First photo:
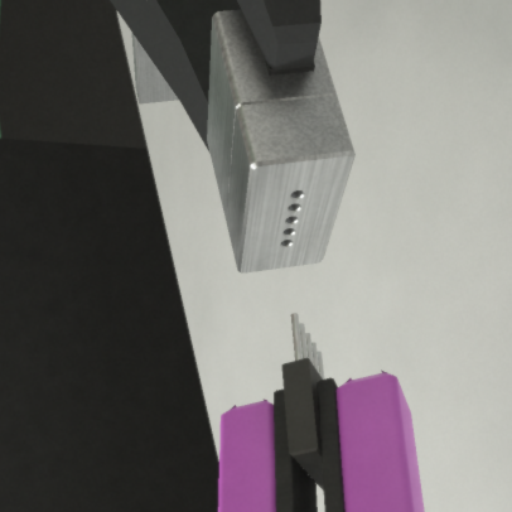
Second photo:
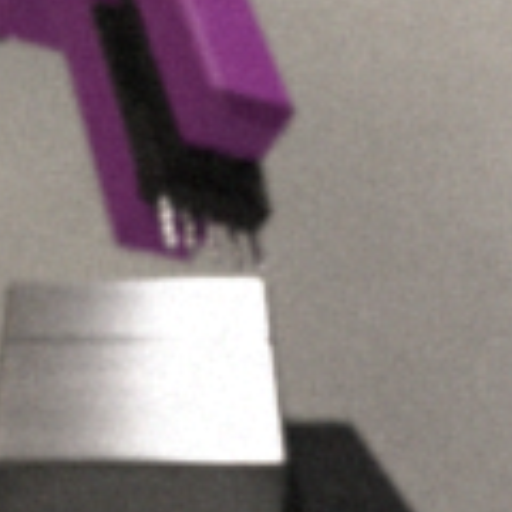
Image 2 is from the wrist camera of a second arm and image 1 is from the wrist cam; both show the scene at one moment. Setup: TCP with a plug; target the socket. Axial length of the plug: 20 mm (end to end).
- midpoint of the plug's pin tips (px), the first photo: (307, 334)
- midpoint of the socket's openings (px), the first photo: (291, 220)
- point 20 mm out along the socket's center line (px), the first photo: (328, 356)
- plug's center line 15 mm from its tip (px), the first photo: (317, 434)
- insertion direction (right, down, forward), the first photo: [-0.20, -0.93, 0.31]
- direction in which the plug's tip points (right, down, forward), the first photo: [-0.05, -0.91, 0.42]
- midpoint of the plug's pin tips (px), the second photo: (216, 260)
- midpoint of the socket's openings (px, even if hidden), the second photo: (137, 337)
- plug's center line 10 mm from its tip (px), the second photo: (204, 193)
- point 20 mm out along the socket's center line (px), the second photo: (138, 218)
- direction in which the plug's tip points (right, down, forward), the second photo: [0.11, 0.70, -0.70]
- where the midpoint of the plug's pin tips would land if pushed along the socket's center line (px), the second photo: (222, 340)
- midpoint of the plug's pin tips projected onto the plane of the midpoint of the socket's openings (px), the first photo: (286, 254)
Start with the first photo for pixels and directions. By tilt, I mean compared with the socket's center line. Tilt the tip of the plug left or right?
Left
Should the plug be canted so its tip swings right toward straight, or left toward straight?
Left
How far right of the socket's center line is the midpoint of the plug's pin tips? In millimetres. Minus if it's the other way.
-2
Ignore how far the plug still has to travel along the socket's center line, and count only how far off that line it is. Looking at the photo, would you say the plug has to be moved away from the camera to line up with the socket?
No
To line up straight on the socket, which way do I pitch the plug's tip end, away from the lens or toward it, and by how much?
Toward the lens, 7.9°
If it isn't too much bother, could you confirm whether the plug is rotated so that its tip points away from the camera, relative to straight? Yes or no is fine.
Yes
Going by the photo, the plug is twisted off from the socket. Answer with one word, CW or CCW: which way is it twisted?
CCW
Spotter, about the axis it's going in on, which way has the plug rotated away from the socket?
Counterclockwise
